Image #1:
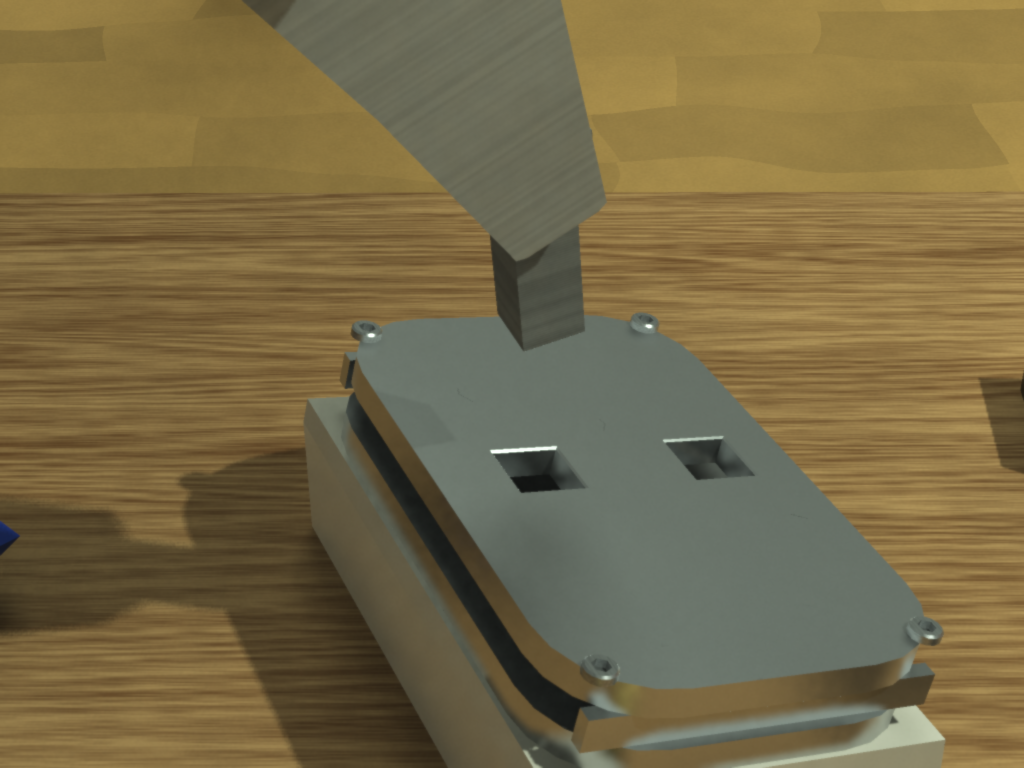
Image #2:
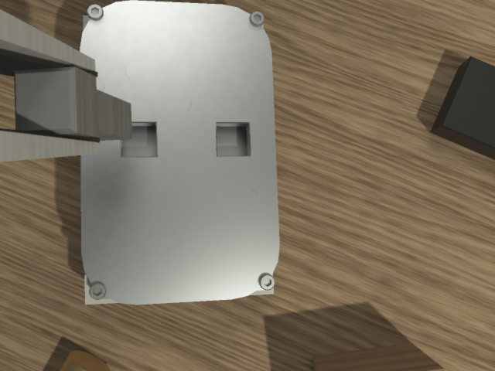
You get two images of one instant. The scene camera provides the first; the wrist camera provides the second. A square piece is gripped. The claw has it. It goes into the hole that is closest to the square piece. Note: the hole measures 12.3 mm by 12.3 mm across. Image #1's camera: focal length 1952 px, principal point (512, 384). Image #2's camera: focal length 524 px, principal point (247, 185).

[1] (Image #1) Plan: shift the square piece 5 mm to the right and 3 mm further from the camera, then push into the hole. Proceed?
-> No. Swing the square piece's back end 14° to the right and 15° further from the camera, pivoting on its tip. Then make that move, and slide it straight in.

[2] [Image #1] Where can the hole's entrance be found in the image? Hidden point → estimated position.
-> (539, 469)

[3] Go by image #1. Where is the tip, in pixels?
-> (541, 323)

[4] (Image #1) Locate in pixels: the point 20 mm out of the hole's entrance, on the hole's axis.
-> (564, 368)

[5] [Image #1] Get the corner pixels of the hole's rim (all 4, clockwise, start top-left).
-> (492, 451), (556, 447), (586, 486), (521, 491)

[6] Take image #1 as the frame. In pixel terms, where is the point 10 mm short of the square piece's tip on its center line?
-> (537, 275)

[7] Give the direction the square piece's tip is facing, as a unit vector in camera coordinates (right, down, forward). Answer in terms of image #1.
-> [0.07, 0.74, 0.66]

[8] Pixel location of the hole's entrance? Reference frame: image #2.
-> (138, 139)

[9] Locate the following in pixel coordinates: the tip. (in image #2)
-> (115, 122)

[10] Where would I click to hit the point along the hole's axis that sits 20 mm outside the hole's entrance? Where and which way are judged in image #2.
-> (137, 128)

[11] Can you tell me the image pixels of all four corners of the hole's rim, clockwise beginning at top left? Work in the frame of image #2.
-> (121, 122), (155, 122), (156, 156), (121, 156)

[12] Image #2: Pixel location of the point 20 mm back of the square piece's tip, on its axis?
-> (84, 113)

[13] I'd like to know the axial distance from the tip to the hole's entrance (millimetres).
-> 29

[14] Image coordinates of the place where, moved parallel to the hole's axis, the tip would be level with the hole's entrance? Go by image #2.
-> (120, 139)

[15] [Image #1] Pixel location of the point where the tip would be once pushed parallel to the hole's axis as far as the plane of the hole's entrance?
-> (505, 471)
